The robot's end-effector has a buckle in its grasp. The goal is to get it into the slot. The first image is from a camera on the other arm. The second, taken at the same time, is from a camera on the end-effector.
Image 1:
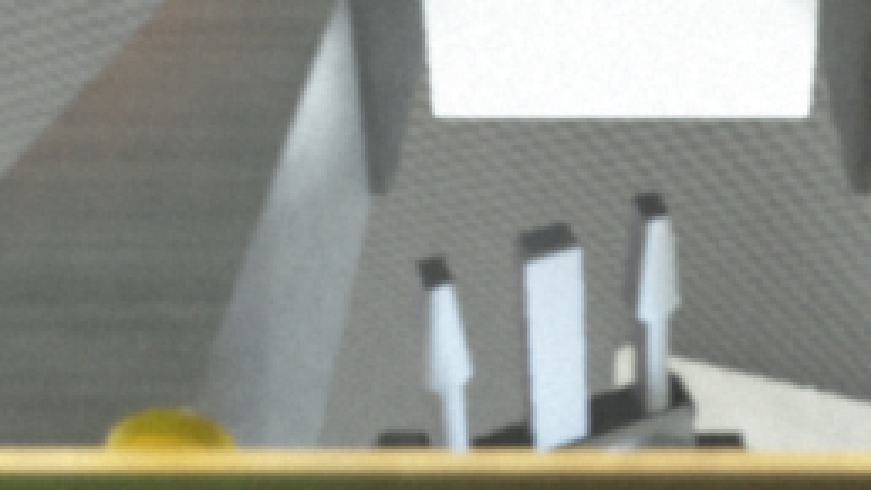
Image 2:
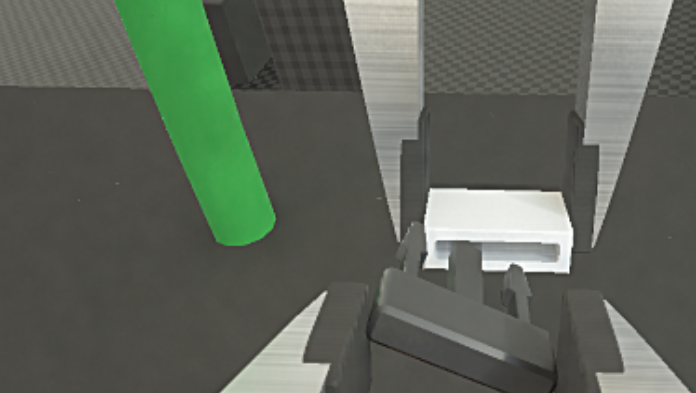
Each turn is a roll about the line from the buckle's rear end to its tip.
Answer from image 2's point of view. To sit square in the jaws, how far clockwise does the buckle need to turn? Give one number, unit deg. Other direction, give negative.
-23
